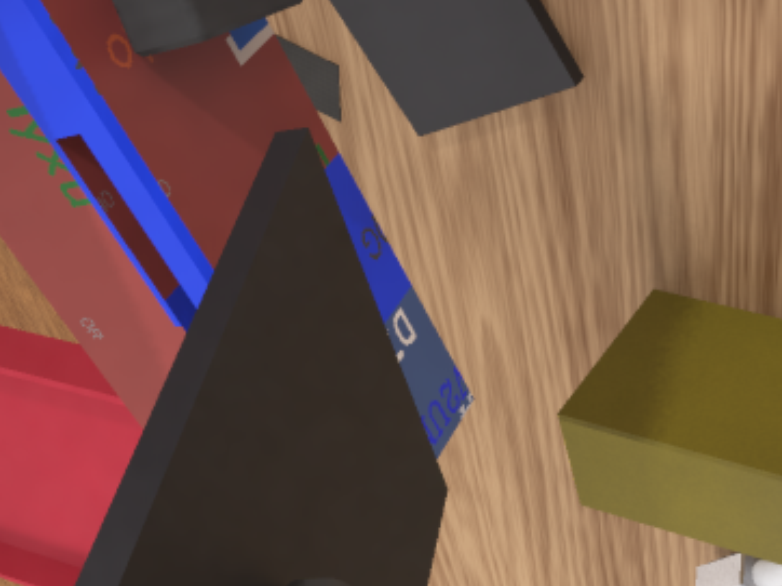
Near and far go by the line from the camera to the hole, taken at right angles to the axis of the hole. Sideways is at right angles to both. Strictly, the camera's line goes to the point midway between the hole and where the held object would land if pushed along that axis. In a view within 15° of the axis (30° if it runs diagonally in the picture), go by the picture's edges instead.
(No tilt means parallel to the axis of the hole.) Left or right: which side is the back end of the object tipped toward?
Right
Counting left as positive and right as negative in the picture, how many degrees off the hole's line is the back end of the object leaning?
-10°
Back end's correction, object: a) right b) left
b
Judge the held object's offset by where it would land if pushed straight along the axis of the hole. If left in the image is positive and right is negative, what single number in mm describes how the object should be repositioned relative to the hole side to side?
+13 mm
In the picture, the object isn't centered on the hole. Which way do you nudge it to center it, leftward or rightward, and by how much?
Leftward, 13 mm
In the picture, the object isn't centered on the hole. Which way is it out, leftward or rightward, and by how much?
Rightward, 13 mm
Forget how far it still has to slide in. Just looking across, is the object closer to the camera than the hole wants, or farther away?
closer
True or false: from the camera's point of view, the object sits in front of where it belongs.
True
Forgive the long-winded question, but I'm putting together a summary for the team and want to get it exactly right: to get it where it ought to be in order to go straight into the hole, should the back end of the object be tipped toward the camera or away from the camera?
Away
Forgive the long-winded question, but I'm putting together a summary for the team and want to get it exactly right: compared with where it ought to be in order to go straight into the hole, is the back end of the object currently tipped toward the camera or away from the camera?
Toward
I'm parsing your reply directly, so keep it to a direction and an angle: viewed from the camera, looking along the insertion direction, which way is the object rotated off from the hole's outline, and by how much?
clockwise 10°
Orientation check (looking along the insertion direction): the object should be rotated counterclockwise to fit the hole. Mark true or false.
True
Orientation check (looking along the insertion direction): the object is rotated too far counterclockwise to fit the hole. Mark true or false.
False
